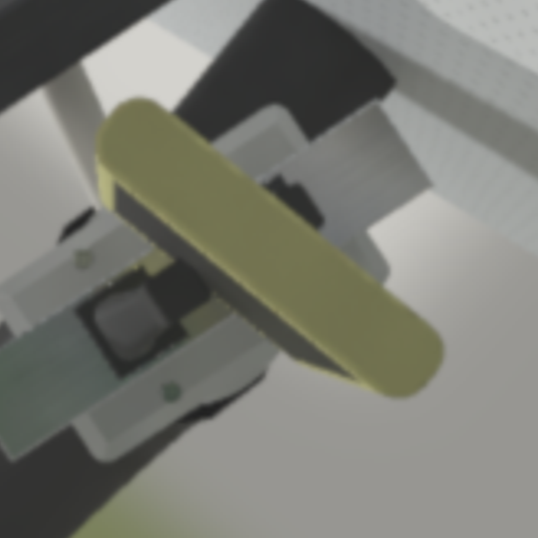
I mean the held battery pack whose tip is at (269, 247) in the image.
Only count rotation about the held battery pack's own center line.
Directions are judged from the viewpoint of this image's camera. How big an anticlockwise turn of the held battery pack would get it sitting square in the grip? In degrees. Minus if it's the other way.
-17.2
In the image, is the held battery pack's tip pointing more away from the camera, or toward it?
Toward
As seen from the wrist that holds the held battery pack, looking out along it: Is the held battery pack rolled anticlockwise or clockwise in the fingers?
Clockwise
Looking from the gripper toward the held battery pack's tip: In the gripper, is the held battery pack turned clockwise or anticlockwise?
Clockwise
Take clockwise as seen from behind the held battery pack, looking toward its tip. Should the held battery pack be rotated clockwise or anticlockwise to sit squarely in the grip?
Anticlockwise
